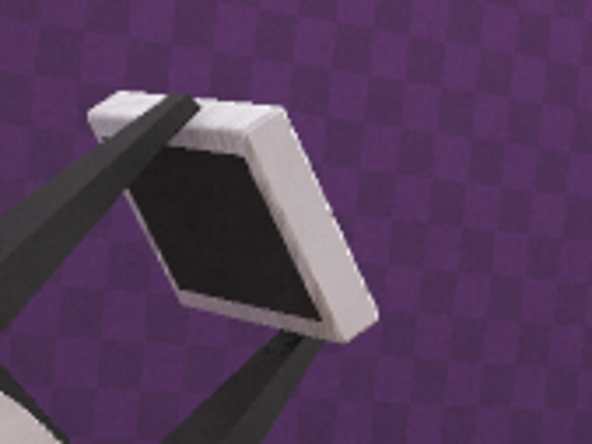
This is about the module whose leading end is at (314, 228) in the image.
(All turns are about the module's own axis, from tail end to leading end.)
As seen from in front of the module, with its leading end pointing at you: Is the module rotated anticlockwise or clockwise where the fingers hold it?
clockwise
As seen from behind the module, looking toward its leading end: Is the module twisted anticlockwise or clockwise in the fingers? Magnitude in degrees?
anticlockwise, 12°
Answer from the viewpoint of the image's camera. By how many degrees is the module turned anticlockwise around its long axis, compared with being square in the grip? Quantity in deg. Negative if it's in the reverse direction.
-12
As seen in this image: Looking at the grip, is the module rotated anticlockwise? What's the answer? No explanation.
no
